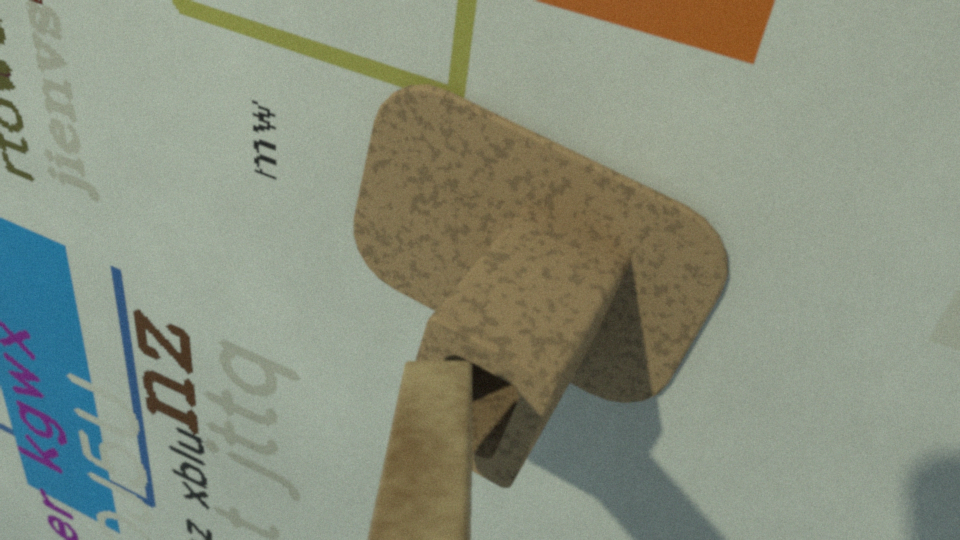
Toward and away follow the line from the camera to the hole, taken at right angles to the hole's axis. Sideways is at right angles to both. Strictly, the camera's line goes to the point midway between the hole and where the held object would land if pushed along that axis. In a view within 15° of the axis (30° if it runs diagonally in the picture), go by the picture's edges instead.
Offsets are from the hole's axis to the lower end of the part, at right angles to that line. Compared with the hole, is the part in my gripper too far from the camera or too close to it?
It's too close to the camera.
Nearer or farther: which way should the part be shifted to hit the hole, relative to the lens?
Farther
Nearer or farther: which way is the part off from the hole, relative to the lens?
Nearer
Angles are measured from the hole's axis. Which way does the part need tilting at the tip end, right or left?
Right
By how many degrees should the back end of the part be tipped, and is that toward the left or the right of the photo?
13°, toward the left.
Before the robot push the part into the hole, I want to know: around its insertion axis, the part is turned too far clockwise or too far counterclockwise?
Too far counterclockwise
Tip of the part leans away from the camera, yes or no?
Yes
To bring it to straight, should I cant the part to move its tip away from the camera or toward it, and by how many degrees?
Tip toward the camera, 28°
